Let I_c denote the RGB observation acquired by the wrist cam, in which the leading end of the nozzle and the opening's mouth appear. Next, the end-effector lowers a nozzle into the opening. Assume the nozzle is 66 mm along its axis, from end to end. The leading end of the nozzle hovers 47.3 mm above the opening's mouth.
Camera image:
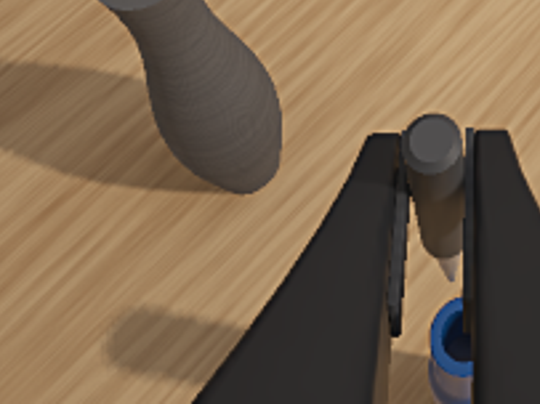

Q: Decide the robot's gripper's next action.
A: It's lined up and straight, so guide it straight in.
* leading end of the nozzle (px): (451, 278)
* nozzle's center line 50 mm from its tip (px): (437, 184)
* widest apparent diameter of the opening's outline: 54 px
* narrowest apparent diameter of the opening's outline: 47 px
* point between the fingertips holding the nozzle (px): (438, 144)
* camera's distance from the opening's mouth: 23.7 cm
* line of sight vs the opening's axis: 10 deg
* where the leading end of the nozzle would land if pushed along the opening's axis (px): (458, 335)
